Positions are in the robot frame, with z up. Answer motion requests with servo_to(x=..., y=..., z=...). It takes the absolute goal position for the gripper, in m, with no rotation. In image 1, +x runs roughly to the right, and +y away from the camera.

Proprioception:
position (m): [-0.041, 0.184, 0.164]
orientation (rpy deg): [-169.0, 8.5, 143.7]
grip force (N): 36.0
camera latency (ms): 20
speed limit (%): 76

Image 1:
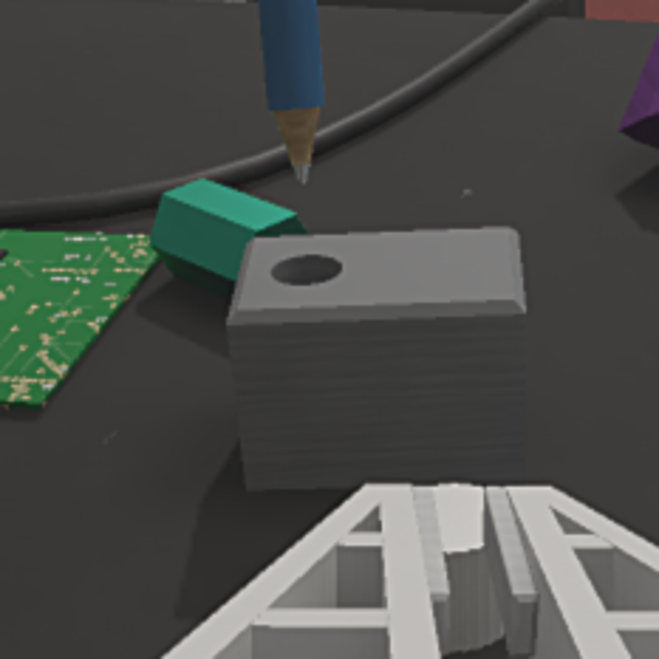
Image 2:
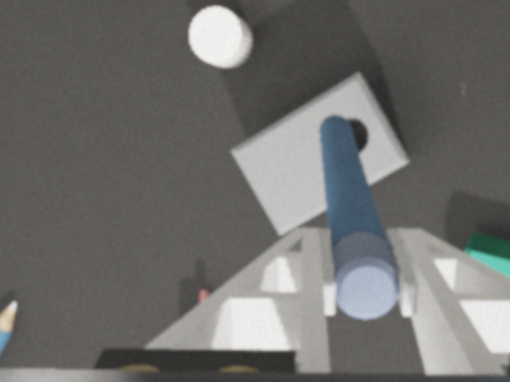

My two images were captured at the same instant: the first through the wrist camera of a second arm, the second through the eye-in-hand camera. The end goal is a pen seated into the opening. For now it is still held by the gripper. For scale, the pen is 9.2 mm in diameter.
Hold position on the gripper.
servo_to(x=-0.041, y=0.184, z=0.164)
